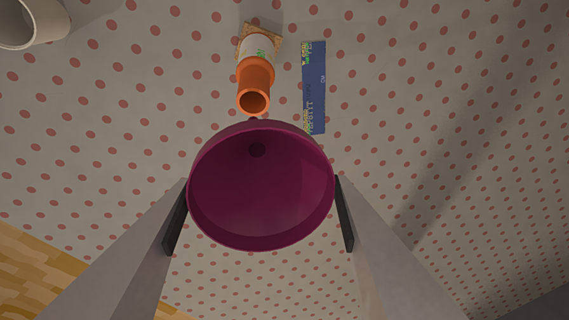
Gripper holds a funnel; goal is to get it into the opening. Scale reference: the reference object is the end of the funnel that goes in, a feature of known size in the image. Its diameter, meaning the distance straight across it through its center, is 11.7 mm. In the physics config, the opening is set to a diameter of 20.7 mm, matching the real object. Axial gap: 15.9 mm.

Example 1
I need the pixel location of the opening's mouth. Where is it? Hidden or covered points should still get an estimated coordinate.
(252, 102)

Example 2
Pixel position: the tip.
(253, 122)

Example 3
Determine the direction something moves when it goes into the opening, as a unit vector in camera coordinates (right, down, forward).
[-0.03, -0.73, 0.69]

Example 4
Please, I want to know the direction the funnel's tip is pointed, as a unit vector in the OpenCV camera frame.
[-0.15, -0.45, 0.88]

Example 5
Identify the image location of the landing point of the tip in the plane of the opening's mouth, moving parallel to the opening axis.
(254, 109)

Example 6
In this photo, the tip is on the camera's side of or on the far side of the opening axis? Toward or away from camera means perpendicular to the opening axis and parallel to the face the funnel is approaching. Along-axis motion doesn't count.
Far side

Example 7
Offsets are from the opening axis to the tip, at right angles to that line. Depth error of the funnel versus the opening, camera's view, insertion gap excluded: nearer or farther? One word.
farther

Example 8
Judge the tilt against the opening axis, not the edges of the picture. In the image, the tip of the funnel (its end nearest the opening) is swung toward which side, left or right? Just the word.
left

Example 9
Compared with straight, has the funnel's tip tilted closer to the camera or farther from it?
Farther from the camera.

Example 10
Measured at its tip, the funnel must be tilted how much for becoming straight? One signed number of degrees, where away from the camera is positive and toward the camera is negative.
-20.0°

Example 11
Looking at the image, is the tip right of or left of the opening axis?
Right

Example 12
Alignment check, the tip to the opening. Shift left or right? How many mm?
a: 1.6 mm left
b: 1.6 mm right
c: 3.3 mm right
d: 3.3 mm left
a
